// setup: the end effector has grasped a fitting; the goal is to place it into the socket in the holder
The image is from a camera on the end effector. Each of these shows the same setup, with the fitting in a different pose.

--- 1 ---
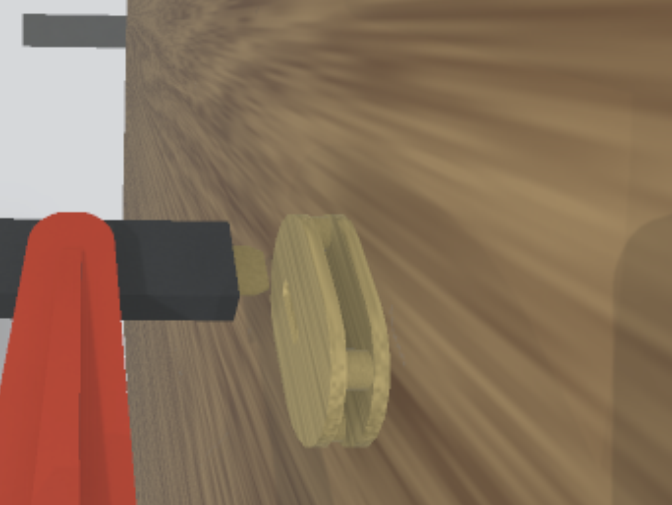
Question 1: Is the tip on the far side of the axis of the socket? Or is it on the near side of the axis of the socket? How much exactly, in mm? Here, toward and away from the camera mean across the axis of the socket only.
far side, 5 mm

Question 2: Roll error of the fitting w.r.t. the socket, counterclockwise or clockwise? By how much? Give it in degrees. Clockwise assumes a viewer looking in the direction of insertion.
clockwise, 2 degrees

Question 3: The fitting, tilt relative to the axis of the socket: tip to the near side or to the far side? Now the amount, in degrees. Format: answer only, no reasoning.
0 degrees

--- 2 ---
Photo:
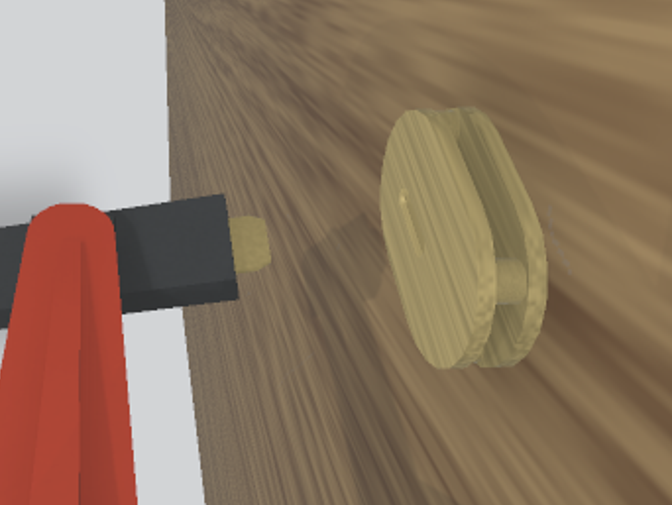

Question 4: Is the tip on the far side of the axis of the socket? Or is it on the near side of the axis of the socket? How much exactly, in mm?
far side, 9 mm

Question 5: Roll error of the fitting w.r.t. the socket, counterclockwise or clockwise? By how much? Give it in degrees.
clockwise, 5 degrees

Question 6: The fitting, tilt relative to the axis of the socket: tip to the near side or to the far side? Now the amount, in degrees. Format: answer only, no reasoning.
near side, 7 degrees
